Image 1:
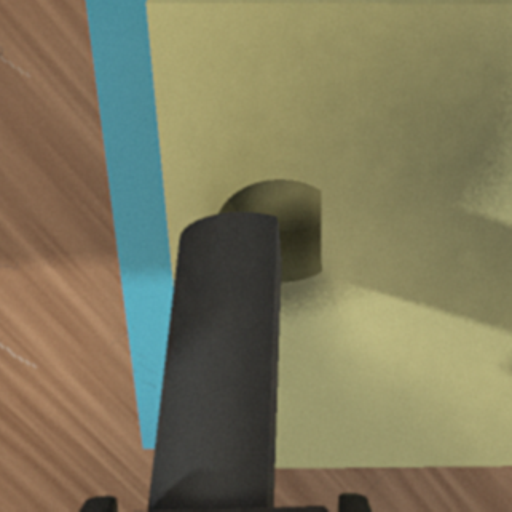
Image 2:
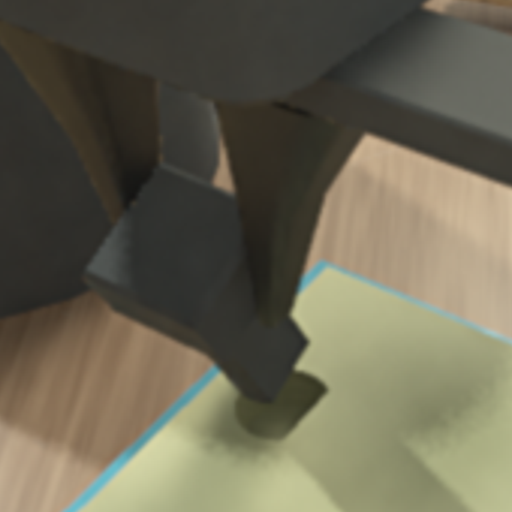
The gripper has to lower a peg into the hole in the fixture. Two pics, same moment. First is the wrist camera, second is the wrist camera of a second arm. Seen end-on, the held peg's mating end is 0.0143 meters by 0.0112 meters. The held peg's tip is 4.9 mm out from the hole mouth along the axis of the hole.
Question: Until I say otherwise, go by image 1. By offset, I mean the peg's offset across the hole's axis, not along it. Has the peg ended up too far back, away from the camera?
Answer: No

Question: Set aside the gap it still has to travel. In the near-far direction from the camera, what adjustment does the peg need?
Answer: Move it farther from the camera.

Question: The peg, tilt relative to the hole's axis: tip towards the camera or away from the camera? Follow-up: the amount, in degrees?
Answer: towards, 21°

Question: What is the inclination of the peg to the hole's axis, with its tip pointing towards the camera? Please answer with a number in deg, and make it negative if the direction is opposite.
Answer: 21

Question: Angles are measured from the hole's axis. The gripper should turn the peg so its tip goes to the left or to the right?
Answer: So the tip goes to the right.

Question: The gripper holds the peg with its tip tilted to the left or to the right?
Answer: The tip is tilted to the left.
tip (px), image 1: [243, 242]
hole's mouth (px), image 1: [281, 232]
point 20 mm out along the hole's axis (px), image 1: [268, 377]
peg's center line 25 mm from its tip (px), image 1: [227, 500]
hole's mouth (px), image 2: [283, 404]
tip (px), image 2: [271, 362]
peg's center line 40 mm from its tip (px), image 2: [175, 241]
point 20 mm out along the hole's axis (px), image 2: [266, 315]
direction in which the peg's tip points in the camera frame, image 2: [0.18, 0.38, 0.90]
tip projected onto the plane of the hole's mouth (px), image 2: [275, 383]
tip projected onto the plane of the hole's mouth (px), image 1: [247, 212]
